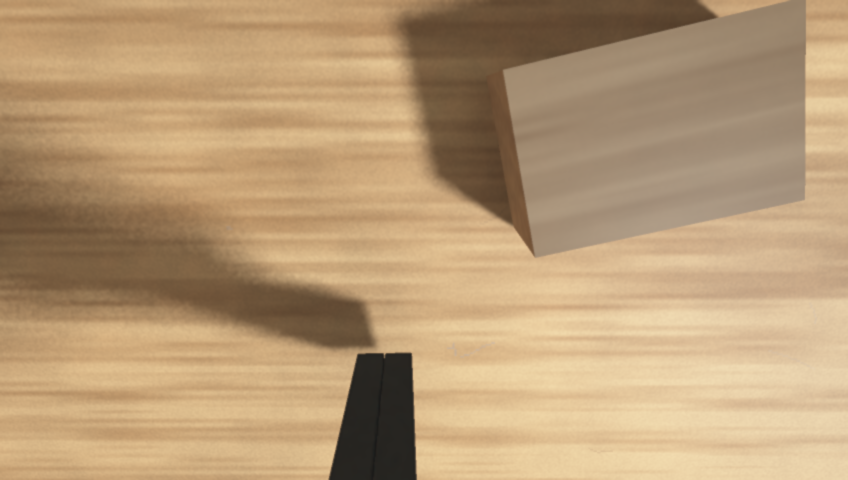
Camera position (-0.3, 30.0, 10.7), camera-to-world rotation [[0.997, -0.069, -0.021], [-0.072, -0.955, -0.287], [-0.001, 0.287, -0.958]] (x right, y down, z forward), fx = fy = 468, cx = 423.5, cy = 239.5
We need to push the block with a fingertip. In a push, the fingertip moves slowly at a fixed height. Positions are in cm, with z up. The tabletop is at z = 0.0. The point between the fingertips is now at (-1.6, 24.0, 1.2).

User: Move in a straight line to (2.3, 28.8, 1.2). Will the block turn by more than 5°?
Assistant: Yes.

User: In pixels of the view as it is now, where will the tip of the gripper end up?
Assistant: (556, 152)

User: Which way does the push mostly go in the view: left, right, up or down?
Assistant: up
